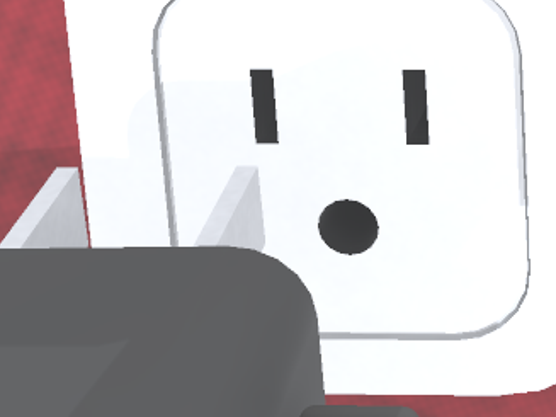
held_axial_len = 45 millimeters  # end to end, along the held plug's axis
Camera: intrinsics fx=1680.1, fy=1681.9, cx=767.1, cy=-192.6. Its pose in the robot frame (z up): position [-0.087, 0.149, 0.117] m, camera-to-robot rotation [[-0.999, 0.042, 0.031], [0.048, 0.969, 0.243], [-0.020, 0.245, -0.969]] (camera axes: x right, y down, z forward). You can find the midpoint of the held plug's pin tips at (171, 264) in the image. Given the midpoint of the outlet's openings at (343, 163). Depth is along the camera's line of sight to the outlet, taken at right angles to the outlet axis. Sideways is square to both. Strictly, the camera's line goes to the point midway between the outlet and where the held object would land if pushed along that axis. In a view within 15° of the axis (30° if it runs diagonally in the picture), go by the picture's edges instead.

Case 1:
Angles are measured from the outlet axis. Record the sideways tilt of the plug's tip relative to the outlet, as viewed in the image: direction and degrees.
Left, 4°
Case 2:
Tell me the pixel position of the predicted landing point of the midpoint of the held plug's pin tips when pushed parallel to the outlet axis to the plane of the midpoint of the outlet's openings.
(254, 148)
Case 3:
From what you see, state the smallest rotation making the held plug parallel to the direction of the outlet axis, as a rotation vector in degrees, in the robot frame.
[4, 2, 0]
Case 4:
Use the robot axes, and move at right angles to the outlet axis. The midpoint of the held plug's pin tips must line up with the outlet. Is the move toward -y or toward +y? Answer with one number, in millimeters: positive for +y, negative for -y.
+1.6
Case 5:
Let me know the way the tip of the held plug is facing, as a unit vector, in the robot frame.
[0.04, -0.07, -1.00]
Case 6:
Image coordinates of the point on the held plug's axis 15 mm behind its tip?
(98, 396)
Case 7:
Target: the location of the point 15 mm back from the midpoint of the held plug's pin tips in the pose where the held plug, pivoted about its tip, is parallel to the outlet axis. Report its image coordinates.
(86, 383)
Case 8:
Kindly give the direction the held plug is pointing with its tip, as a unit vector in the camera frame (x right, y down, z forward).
[-0.02, -0.31, 0.95]
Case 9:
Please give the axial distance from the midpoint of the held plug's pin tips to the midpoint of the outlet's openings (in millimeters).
19.1 mm
